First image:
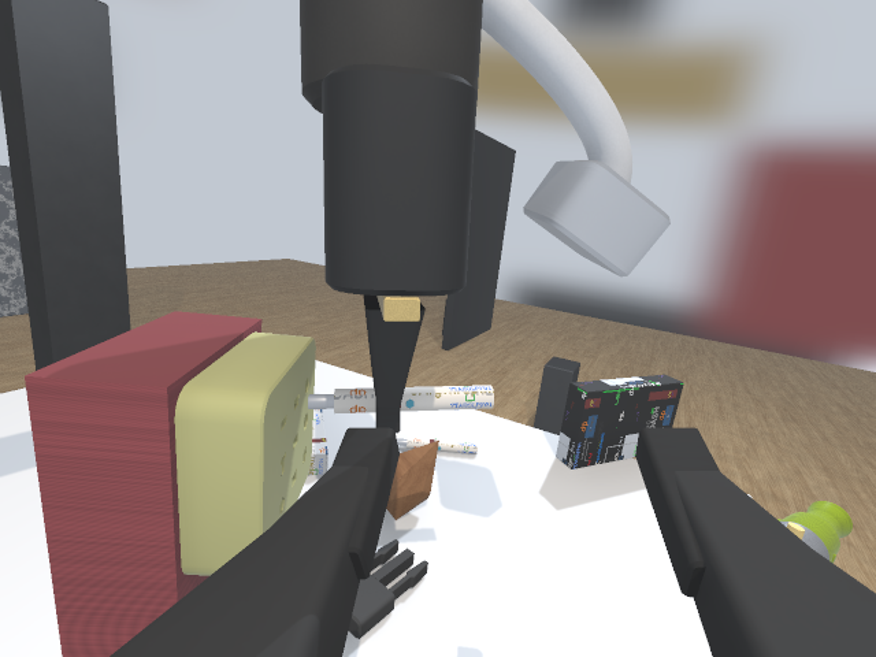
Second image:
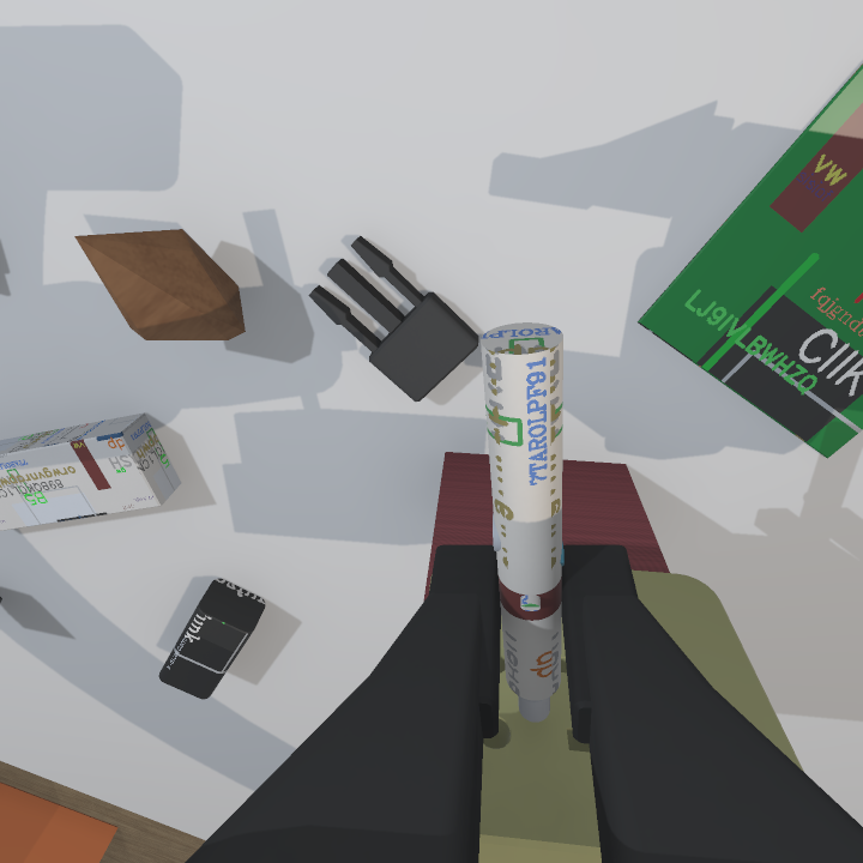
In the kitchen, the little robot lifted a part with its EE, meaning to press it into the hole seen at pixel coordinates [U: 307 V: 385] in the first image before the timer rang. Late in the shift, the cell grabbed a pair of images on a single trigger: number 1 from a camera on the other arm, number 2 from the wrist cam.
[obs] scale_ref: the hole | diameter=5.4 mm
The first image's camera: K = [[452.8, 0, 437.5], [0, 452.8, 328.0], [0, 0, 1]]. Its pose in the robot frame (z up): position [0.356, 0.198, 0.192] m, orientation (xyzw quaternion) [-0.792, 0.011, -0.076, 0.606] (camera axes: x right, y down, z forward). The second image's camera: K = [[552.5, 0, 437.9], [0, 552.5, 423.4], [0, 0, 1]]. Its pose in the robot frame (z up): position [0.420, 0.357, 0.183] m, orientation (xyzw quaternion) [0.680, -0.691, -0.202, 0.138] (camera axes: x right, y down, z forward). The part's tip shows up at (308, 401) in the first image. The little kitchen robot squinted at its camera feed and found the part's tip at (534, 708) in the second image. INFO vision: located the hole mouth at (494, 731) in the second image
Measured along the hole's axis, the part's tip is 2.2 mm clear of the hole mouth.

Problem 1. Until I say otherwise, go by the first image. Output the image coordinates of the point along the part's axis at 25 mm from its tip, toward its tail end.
(379, 399)
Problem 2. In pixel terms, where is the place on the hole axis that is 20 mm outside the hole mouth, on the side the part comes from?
(362, 389)
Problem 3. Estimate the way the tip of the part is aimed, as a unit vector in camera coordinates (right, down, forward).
[-0.98, 0.00, -0.18]
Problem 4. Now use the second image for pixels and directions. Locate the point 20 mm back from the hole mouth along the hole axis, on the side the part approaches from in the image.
(504, 648)
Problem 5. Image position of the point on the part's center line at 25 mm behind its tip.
(530, 606)
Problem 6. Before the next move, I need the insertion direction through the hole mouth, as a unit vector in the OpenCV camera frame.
[-0.03, 0.88, 0.47]
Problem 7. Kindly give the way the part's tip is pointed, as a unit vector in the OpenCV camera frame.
[0.11, 0.85, 0.51]
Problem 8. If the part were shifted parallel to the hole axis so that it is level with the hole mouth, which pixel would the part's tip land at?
(532, 716)
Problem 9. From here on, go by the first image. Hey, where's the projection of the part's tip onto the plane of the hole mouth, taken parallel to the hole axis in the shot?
(302, 401)
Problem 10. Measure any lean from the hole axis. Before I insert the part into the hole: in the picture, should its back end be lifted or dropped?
Dropped
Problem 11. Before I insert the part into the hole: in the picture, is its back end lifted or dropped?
Lifted
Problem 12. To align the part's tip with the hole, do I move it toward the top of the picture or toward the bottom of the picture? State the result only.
Up
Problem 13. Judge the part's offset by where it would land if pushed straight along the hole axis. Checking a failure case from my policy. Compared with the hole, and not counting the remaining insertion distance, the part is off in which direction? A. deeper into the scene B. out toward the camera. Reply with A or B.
B
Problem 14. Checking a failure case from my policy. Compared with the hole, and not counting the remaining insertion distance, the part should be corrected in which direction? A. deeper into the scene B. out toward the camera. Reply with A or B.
A
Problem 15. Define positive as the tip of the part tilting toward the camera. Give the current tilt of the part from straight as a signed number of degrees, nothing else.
5.6
